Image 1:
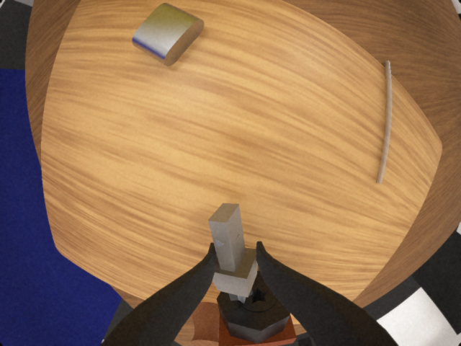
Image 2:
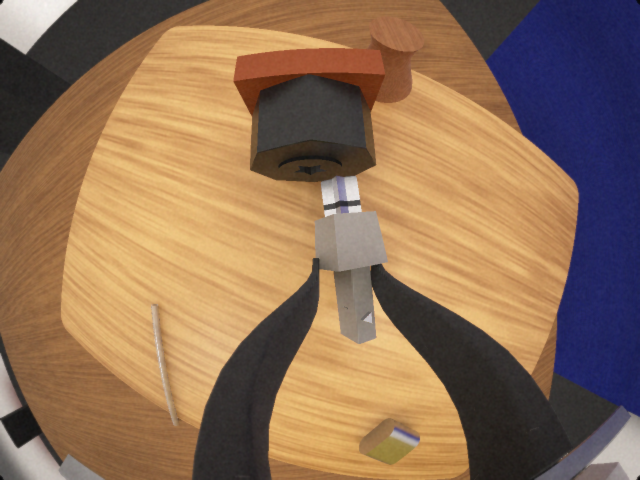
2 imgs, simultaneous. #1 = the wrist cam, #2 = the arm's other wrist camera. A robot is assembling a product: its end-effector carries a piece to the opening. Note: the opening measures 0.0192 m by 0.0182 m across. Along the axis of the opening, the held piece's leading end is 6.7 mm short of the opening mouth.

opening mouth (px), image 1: [258, 295]
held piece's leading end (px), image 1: [240, 295]
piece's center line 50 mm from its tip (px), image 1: [232, 254]
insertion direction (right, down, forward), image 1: [0.06, 0.95, 0.30]
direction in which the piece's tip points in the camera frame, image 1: [0.14, 0.95, 0.29]
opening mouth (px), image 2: [310, 170]
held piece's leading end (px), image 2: [339, 179]
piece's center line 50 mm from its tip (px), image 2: [351, 275]
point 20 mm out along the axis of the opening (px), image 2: [311, 206]
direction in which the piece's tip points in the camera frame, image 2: [-0.12, -0.99, 0.01]
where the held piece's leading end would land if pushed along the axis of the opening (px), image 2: [338, 167]
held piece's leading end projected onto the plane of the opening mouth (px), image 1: [240, 299]

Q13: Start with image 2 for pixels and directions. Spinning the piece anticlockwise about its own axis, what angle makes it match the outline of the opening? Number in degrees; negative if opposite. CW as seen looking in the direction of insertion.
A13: +22

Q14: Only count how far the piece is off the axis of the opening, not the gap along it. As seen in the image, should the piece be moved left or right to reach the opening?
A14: Left

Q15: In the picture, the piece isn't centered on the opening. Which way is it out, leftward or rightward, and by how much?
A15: Rightward, 15 mm

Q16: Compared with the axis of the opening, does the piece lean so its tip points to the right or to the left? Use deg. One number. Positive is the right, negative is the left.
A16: -5

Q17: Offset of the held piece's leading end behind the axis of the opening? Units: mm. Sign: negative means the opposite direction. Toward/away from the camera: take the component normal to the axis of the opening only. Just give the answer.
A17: -2
